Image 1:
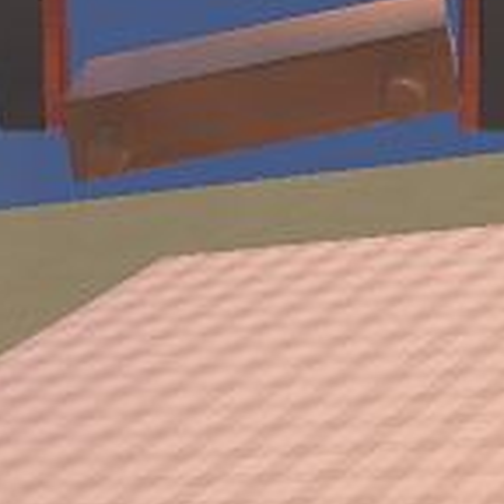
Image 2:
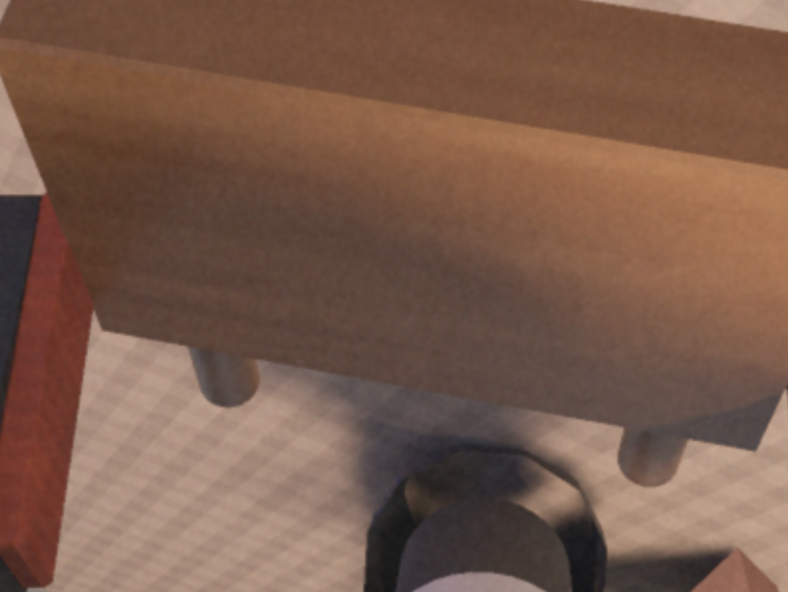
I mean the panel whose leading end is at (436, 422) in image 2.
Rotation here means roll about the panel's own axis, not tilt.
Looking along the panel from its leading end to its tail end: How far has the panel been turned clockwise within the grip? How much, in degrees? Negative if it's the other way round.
-11
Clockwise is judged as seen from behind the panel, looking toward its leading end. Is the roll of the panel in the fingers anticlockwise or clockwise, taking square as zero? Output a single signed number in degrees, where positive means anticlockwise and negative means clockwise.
-11
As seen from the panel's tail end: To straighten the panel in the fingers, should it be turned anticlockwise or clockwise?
anticlockwise
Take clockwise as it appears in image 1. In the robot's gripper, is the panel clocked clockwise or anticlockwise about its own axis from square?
anticlockwise
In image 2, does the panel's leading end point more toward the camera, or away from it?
away
